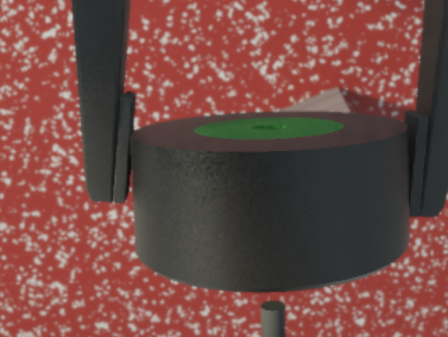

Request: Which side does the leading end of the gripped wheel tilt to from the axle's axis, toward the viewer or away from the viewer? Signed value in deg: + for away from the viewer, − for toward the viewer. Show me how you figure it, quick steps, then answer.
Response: If it were straight, the gripped wheel would be seen about 71° from end-on
It's seen about 72° from end-on
Its rear end leans 72 - 71 = 1° away from the viewer, so its leading end points toward the viewer
So: -1

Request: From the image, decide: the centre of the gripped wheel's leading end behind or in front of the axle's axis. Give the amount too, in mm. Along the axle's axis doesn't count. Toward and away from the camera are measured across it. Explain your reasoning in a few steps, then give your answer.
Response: Leading end at x=272, y=241, axle at x=272, y=305
Gap along the axis ≈ 9.3 mm
Pushed straight on, it lands at x=274, y=303
Its miss has a component of 1.5 px away from the viewer
Scale that way ≈ 2.93 px/mm
Offset = 1.5 / 2.93 = 0.5 mm
So: 0.5 mm behind

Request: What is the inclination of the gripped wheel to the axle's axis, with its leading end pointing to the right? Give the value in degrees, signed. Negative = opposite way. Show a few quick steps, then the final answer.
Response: Leading end at x=272, y=241
10 mm back along its center line: x=270, y=172
If it were straight, that would be at x=270, y=173
The difference has a component of 0.3 px to the left
At about 7.0 px/mm, that's 0.3 / 7.0 = 0.0 mm
Its rear end leans asin(0.0 / 10) = 0° that way
So: 0

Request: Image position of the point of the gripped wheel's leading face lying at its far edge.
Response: x=271, y=206

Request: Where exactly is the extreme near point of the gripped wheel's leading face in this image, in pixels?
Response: x=274, y=295

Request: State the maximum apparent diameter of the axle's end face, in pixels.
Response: 24

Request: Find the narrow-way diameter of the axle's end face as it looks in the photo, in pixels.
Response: 10

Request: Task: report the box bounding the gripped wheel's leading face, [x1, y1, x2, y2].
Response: [135, 206, 409, 295]

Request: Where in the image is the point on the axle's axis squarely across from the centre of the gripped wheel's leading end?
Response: x=271, y=242
